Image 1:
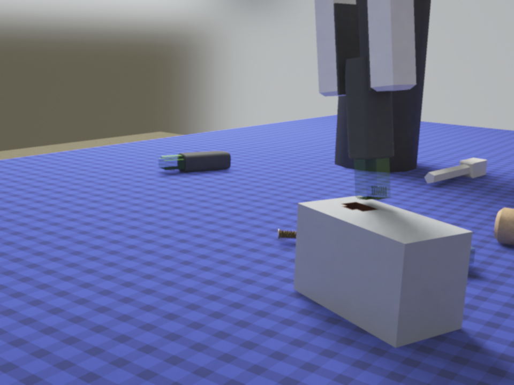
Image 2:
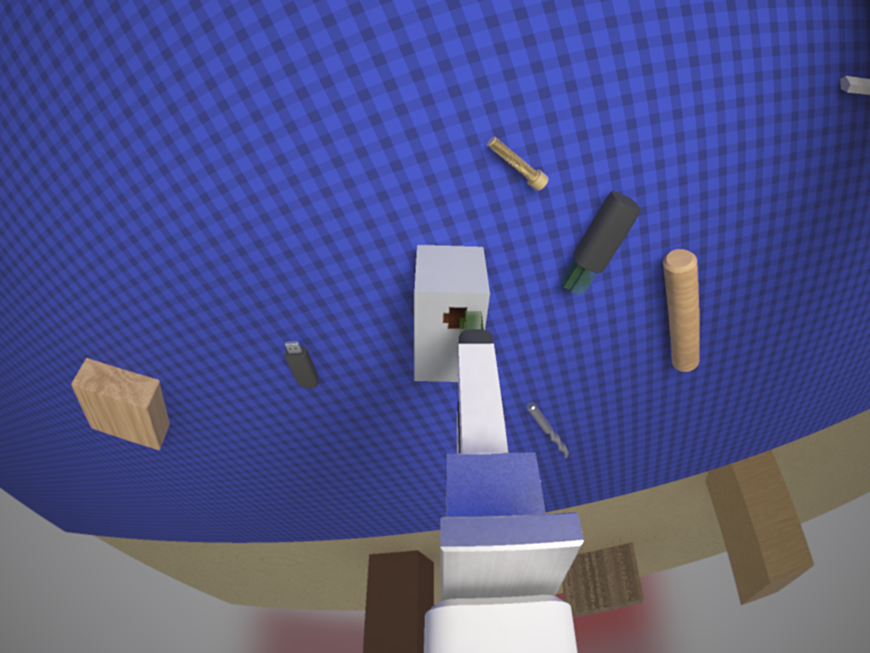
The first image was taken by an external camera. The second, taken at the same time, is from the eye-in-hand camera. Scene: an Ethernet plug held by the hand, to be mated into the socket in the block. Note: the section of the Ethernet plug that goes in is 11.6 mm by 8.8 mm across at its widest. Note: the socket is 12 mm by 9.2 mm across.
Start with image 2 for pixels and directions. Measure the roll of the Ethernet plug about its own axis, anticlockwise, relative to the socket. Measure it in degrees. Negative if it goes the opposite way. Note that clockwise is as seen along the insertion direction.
2.6

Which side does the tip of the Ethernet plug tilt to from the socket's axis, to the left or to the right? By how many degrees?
0.0°

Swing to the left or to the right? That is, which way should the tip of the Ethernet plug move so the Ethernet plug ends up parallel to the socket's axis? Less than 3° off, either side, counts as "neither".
neither

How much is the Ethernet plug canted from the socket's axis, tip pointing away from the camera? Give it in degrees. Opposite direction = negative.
8.5
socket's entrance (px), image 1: (359, 206)
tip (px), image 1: (372, 197)
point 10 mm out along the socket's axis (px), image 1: (361, 179)
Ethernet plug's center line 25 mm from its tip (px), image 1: (370, 130)
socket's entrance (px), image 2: (457, 318)
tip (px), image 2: (473, 322)
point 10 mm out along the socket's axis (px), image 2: (458, 335)
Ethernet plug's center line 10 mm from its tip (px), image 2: (474, 336)
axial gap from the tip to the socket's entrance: 2.6 mm
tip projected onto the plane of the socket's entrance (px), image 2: (472, 318)
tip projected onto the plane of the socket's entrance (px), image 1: (372, 204)

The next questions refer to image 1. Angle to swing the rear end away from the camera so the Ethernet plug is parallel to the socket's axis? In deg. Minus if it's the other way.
-5.5

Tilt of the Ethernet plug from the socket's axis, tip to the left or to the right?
right

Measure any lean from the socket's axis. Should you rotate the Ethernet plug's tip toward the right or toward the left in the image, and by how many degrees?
Toward the left, 6.5°
